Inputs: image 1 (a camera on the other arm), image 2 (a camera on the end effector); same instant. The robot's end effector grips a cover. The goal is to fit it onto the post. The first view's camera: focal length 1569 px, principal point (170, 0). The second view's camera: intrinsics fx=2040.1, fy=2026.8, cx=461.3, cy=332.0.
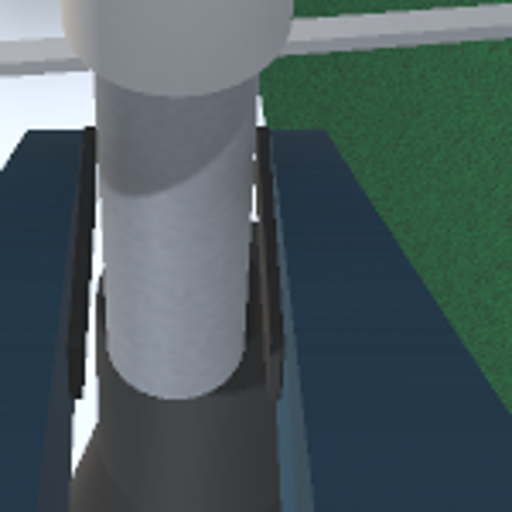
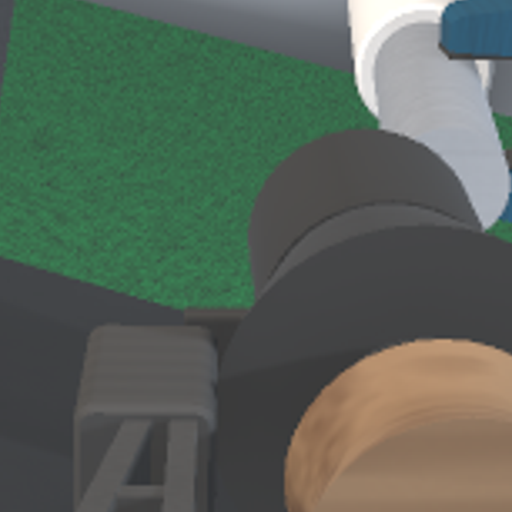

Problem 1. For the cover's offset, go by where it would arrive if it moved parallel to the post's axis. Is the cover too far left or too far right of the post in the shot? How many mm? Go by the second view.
Left, 9.2 mm
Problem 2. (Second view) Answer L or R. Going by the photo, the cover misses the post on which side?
L
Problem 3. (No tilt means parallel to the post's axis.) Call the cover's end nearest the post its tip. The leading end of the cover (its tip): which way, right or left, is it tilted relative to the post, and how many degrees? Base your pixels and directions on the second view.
Left, 4°
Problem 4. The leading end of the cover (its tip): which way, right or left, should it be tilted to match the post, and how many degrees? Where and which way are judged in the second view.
Right, 4°
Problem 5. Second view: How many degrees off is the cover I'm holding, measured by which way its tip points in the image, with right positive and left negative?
-4°
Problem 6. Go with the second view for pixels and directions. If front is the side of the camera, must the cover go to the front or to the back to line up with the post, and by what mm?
To the front, 1.5 mm.
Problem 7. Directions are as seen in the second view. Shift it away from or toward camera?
Toward
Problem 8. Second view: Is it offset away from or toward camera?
Away
